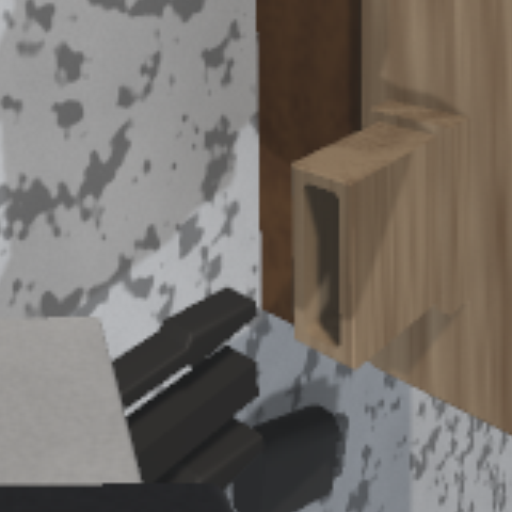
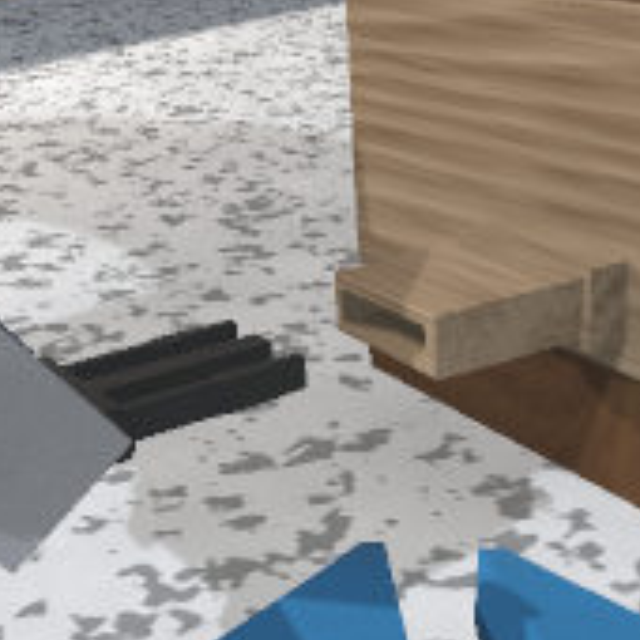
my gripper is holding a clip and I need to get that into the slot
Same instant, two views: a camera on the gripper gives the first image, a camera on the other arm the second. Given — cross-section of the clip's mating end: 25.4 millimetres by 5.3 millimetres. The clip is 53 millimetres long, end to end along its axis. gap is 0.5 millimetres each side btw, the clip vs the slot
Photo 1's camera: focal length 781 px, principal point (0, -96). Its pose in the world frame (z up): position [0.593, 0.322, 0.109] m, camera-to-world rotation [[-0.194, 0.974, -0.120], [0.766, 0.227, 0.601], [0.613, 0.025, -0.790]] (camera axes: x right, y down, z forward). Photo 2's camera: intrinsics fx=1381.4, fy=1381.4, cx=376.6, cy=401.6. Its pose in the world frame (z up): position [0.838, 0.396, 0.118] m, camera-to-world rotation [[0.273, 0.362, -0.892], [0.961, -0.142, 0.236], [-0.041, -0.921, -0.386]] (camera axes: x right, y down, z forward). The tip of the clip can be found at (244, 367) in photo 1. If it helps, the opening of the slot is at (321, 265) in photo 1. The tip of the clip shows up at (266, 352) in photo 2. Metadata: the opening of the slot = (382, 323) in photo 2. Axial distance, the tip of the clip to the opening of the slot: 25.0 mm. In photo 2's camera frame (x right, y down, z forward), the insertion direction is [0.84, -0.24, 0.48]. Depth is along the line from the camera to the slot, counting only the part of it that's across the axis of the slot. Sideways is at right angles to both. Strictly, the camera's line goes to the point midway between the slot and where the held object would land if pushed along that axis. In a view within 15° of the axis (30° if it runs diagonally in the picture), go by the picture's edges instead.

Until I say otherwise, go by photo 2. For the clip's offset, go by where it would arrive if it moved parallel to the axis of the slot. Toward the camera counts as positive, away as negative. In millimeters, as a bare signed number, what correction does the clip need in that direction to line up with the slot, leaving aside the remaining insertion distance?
-6.0
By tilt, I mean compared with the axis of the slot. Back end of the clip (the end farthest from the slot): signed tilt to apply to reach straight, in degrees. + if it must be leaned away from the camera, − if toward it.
2°
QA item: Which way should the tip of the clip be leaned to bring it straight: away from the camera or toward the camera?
The tip should be leaned 2° toward the camera.
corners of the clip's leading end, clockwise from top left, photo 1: (225, 285), (256, 300), (263, 452), (232, 431)
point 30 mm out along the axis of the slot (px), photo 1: (208, 337)
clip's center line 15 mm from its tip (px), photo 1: (175, 420)
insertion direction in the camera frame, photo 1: [0.79, -0.06, 0.61]
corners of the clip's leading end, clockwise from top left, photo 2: (228, 318), (304, 356), (307, 389), (231, 349)
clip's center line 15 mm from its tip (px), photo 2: (181, 377)
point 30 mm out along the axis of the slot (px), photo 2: (223, 364)
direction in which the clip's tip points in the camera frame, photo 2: [0.81, -0.27, 0.52]
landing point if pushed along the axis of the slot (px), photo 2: (399, 319)
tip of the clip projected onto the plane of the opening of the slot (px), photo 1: (335, 303)
